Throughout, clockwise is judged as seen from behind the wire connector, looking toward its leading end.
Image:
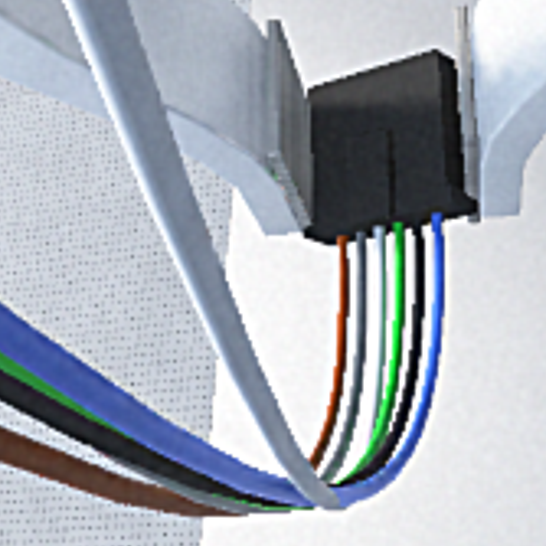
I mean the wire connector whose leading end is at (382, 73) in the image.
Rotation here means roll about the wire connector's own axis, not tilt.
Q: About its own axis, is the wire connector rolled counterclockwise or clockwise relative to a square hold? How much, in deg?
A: 29° counterclockwise
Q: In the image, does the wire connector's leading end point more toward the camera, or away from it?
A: away
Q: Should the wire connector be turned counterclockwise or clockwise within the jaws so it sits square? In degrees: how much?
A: 29° clockwise
